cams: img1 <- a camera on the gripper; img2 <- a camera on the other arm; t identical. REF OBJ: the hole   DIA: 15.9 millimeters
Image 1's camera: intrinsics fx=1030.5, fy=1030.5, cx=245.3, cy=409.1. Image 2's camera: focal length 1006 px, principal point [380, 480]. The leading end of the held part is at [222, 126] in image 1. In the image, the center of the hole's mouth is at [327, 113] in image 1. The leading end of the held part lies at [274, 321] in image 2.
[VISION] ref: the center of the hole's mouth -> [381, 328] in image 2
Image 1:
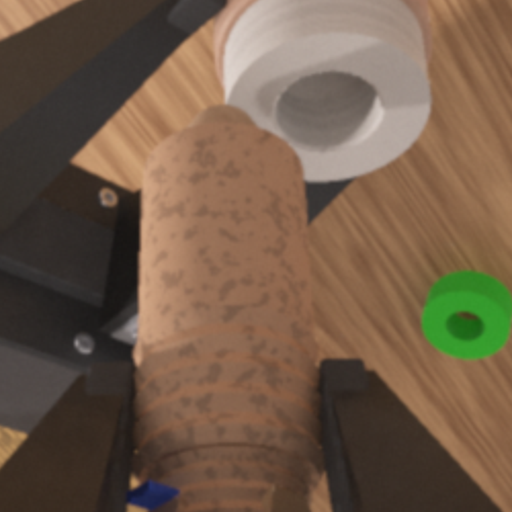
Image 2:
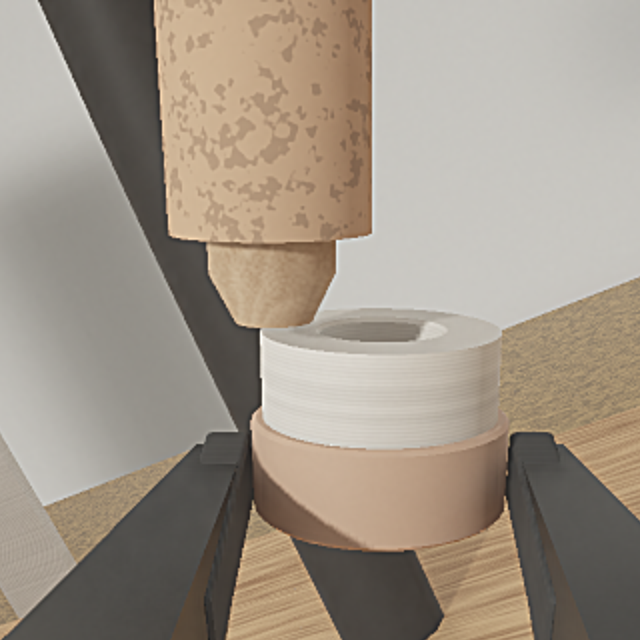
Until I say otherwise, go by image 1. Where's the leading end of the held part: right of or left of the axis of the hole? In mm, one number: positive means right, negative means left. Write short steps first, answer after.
Leading end at [222, 126], hole at [327, 113]
Gap along the axis ≈ 2.6 mm
Pushed straight in, it lands at [222, 113]
Its miss has a component of 105.0 px left
Scale that way ≈ 6.62 px/mm
Offset = 105.0 / 6.62 = 15.9 mm
=> -15.9
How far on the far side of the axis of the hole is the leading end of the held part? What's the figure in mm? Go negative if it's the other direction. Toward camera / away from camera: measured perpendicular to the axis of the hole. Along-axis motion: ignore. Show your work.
Image 1: leading end at [222, 126], hole at [327, 113]
Image 2: leading end at [274, 321], hole at [381, 328]
Let g be the gap along the axis, d the offset away from image 1's camera, and s the offset to the right in image 1
s ≈ -15.9 mm
In image 1 it looks 0.3 mm out along the axis: 0.73 g + 0.69 d + 0.05 s = 0.3
In image 2 it looks 0.8 mm out along the axis: 0.98 g - 0.14 d + 0.13 s = 0.8
Solving: g = 2.7 mm, d = -1.3 mm
=> -1.3
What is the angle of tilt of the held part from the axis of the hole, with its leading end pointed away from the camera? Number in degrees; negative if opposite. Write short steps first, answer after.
Leading end at [222, 126]
50 mm back along its center line: [228, 422]
If it were straight, that would be at [228, 424]
The difference has a component of 2.2 px toward the camera
At about 3.62 px/mm, that's 2.2 / 3.62 = 0.6 mm
Its tail end leans asin(0.6 / 50) = 1° that way, so its leading end points away from the camera
=> 1
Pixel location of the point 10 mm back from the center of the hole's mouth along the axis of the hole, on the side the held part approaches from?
[331, 164]
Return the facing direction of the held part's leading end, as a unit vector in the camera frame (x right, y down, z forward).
[-0.02, -0.88, 0.48]
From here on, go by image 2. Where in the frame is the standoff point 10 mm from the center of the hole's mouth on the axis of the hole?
[382, 249]
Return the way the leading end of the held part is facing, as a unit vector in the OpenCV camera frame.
[0.00, 0.95, 0.32]
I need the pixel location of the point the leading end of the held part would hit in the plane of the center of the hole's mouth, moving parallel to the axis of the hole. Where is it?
[274, 343]
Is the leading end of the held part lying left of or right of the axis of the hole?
Left
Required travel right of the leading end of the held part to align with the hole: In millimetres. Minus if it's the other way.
13.2
